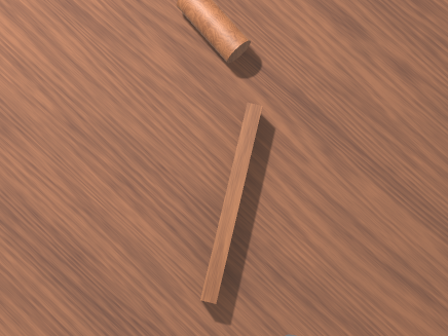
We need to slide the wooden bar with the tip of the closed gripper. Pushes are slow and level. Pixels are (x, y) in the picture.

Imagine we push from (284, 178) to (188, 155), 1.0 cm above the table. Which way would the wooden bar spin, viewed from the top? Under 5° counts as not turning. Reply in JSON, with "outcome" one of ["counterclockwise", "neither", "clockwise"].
{"outcome": "counterclockwise"}

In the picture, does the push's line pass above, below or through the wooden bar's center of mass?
Above it

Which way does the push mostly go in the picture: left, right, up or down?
left
